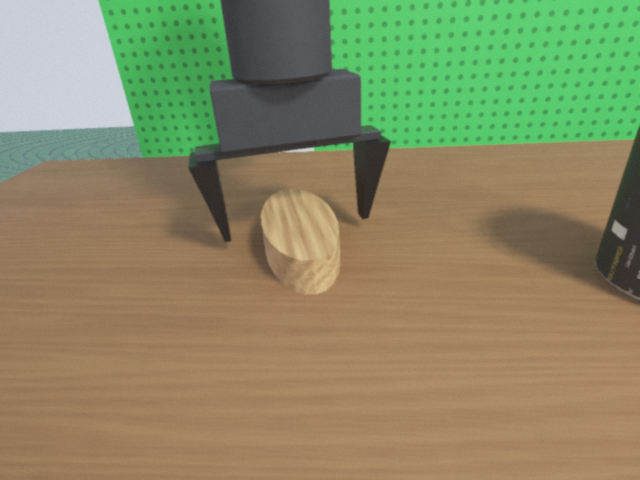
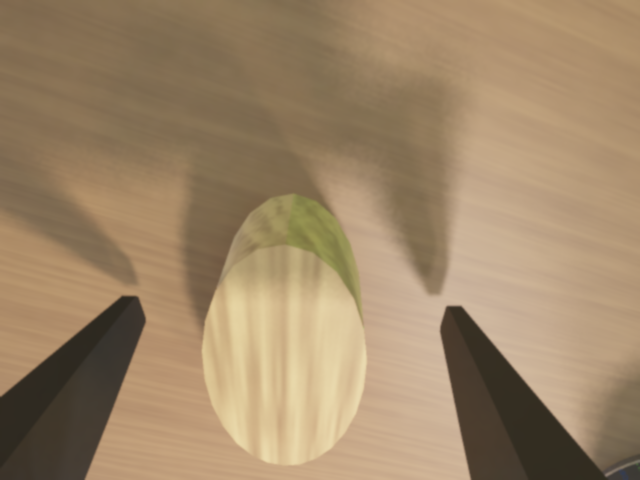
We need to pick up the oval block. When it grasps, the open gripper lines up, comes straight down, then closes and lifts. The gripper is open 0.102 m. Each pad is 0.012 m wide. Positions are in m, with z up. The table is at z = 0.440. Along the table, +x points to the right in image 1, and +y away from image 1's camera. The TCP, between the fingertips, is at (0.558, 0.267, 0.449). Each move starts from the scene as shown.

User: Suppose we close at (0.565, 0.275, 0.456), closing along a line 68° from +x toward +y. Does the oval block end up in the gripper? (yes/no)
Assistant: no

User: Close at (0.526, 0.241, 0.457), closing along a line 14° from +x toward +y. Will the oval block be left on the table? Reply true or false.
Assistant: true

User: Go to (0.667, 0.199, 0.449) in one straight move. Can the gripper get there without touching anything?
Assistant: No

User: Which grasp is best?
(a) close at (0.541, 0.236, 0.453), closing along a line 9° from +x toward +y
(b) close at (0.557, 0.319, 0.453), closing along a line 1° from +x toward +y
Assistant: (a)

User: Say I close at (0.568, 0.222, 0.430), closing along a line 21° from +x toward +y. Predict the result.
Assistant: A finger hits the table on the way in.

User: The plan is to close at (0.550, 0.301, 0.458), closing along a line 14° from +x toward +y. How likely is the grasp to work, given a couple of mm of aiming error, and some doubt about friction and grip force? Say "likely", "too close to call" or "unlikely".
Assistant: too close to call
